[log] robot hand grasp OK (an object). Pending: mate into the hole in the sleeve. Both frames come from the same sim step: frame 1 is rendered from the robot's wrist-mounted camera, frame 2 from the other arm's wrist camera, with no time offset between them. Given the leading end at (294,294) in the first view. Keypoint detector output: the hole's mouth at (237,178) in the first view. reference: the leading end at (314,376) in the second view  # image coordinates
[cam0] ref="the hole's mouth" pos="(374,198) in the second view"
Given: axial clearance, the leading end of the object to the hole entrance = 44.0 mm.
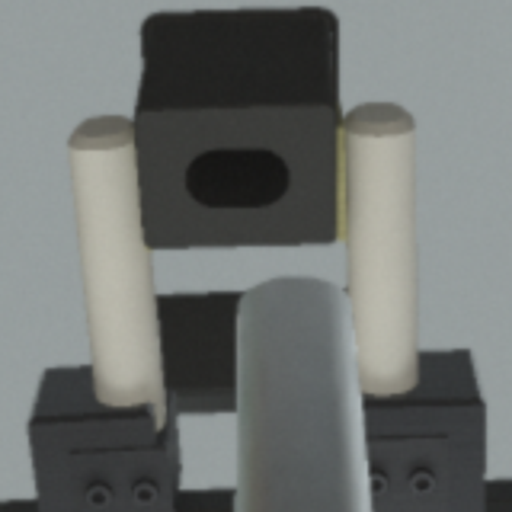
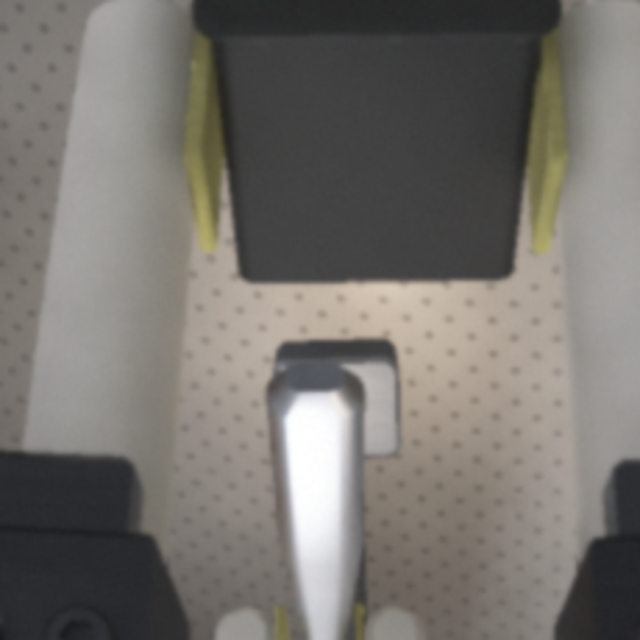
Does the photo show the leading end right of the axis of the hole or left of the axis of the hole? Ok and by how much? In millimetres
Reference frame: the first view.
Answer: Right, 8 mm
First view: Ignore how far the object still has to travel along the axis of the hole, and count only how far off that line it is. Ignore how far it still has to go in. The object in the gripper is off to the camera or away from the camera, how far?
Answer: To the camera, 5 mm.
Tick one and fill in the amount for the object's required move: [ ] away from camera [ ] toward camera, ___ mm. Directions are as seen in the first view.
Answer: Away from camera, 5 mm
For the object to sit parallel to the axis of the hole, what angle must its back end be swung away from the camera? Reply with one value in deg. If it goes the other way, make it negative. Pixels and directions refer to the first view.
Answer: 0
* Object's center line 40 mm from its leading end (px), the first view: (302,485)
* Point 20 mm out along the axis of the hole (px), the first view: (234,241)
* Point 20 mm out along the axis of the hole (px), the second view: (374,304)
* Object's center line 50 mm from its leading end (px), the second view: (320,539)
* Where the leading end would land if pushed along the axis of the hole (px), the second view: (303,164)
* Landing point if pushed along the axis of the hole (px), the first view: (291,146)
